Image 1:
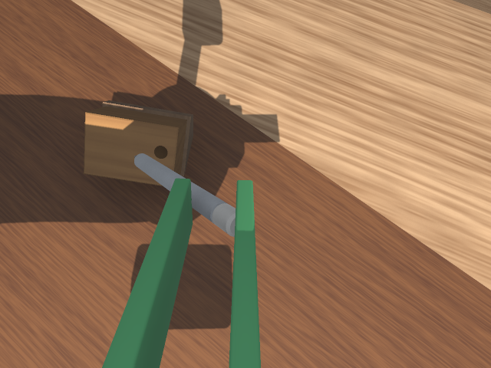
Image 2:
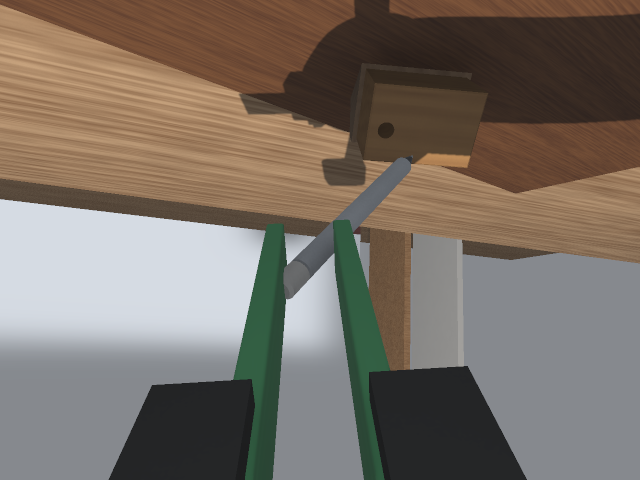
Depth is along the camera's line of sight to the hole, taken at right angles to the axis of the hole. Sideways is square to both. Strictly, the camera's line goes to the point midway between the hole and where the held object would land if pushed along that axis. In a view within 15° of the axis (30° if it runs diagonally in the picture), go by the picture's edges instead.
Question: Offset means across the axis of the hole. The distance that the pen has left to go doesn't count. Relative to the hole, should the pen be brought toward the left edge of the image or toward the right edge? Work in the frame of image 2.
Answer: It should be brought toward the left edge.

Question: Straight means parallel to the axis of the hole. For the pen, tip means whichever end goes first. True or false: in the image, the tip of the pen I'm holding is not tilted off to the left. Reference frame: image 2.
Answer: True

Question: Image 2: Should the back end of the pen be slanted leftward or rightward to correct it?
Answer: It should be slanted rightward.

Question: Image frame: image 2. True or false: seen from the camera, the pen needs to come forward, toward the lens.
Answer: True

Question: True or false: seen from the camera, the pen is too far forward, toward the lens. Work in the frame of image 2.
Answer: False
